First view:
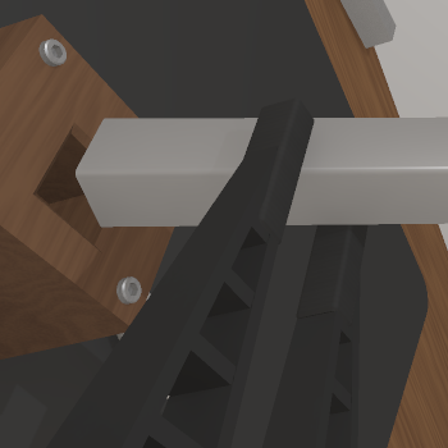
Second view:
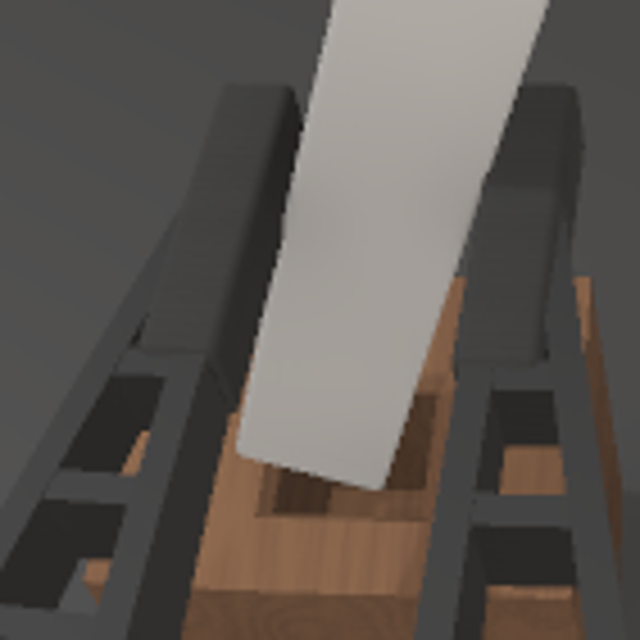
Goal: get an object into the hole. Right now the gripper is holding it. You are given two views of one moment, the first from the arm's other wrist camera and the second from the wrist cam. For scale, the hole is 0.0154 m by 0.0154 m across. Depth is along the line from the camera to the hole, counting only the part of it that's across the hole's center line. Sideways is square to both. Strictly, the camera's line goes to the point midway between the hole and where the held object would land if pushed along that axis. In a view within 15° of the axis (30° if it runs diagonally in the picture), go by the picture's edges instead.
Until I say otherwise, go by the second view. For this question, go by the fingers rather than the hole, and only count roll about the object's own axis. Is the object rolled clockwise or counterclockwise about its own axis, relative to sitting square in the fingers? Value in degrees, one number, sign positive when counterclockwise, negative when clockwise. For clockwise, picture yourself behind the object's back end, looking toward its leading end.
0
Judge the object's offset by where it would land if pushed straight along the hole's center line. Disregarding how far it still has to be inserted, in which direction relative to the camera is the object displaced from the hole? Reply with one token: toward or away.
away
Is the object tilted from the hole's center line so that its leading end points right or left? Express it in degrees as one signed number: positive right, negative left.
-19
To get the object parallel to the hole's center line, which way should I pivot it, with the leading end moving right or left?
Right
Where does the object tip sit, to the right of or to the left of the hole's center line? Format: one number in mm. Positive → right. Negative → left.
-1.9
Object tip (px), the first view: x=103, y=172
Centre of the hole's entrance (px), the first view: x=88, y=187
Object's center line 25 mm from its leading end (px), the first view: x=238, y=171
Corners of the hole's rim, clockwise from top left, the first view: x=76, y=131, x=128, y=182, x=100, y=243, x=41, y=193
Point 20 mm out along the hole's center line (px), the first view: x=177, y=163
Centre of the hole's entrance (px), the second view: x=353, y=445
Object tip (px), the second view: x=321, y=412
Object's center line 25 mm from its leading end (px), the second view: x=364, y=254
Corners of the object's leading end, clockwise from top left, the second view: x=264, y=336, x=405, y=373, x=383, y=492, x=233, y=453
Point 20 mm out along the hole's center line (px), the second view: x=311, y=322
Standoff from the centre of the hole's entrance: 5.1 mm
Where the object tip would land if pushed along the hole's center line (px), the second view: x=332, y=442
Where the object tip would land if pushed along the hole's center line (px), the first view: x=80, y=178
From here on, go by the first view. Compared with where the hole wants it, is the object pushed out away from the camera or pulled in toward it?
Pulled in
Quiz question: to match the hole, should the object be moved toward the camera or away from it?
Away from it
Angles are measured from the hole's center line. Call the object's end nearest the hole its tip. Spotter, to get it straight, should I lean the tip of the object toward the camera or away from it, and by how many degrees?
Away from the camera, 14°
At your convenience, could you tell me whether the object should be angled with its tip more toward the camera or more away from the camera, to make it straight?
Away
